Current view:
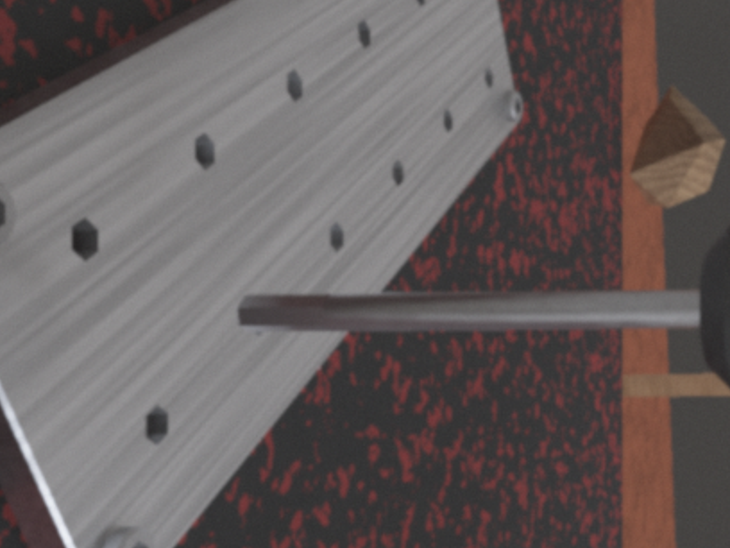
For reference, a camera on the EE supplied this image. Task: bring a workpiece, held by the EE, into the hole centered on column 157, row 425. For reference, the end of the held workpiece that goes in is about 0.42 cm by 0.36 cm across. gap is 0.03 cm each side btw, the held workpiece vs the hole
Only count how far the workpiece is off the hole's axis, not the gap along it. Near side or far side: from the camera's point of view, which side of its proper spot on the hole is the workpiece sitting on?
Near side
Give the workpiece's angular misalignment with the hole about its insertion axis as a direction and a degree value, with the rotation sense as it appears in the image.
anticlockwise 12.4 deg
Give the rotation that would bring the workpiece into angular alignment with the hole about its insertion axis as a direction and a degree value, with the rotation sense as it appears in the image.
clockwise 12.4 deg
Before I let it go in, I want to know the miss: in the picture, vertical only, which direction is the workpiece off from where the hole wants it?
Up
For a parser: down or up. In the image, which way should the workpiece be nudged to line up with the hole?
down
